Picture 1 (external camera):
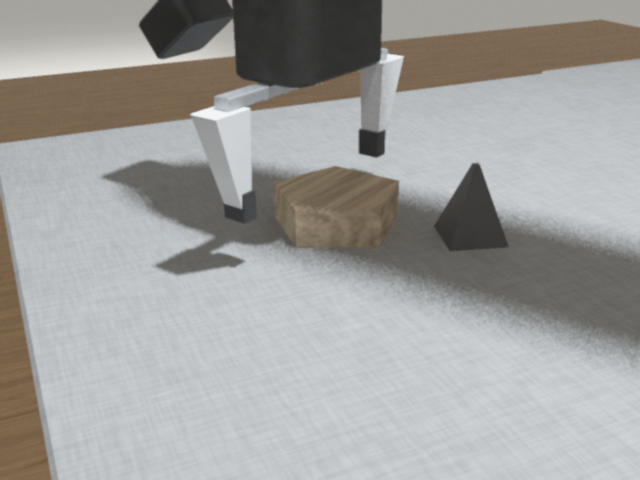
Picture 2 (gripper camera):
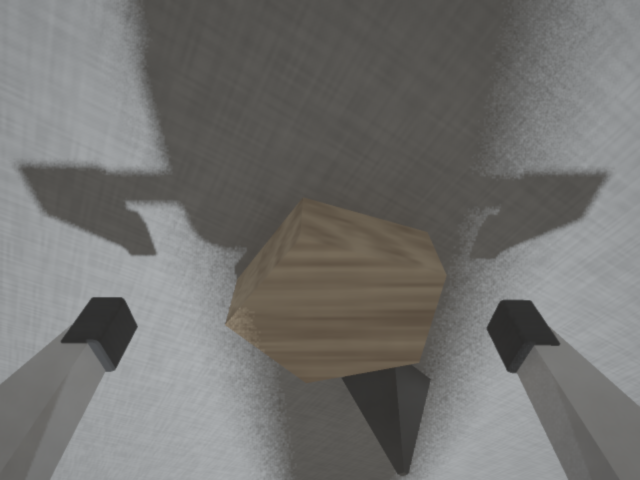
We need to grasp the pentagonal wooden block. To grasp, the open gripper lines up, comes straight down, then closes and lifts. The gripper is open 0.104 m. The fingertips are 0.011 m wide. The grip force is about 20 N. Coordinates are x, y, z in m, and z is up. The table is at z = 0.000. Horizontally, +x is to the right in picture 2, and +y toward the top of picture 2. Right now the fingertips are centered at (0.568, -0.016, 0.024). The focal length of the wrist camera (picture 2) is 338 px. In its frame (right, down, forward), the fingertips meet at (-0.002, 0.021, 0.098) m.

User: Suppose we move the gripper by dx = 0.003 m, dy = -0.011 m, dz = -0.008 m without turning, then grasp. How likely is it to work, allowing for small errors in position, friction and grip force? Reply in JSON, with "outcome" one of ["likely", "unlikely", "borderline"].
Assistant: {"outcome": "likely"}

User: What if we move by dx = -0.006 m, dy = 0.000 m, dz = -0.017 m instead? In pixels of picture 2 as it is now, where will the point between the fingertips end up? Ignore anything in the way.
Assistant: (297, 273)

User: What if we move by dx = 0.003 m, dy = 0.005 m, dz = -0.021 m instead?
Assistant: (324, 253)

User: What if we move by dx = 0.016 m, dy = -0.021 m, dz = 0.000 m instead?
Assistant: (363, 355)
